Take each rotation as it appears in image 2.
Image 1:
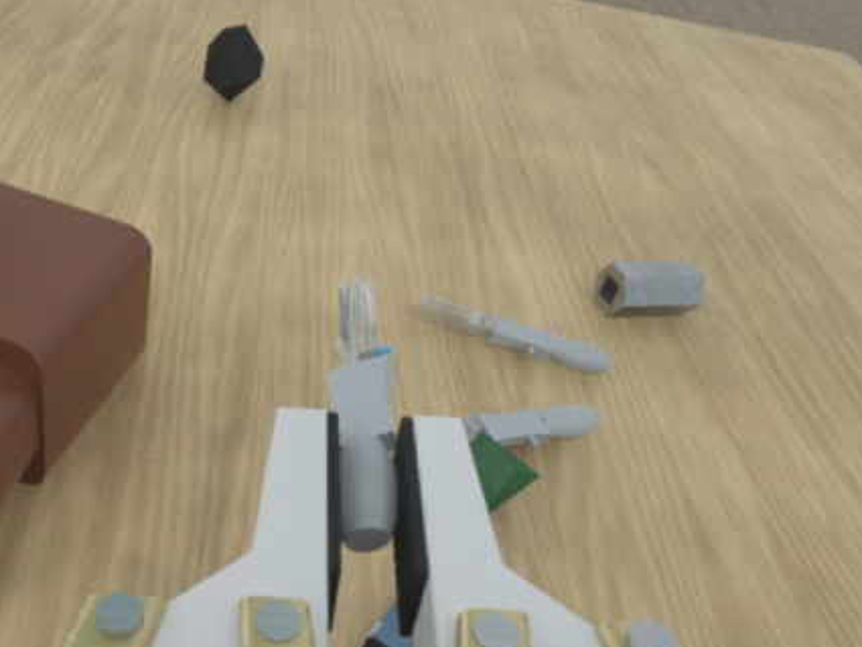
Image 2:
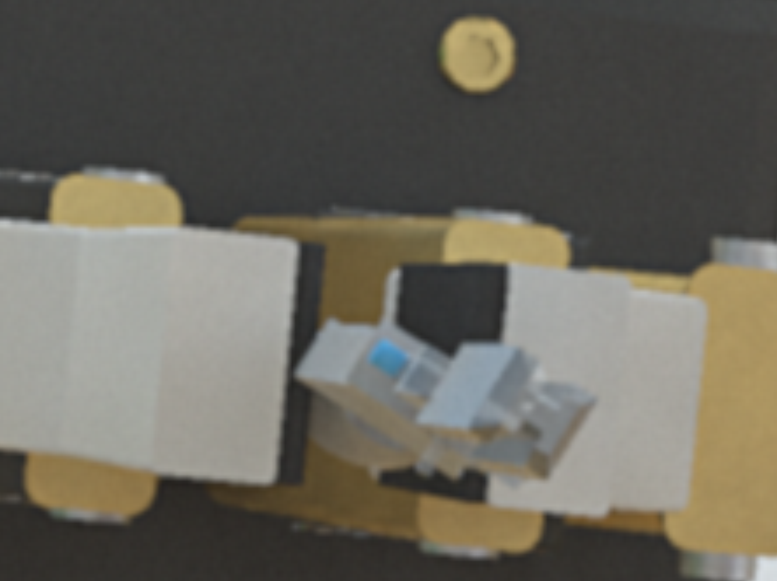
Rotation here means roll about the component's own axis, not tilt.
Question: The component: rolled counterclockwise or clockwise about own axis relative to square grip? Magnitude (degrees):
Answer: 27° clockwise

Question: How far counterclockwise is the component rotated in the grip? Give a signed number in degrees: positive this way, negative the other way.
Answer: -27

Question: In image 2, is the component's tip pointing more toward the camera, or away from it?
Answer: Toward
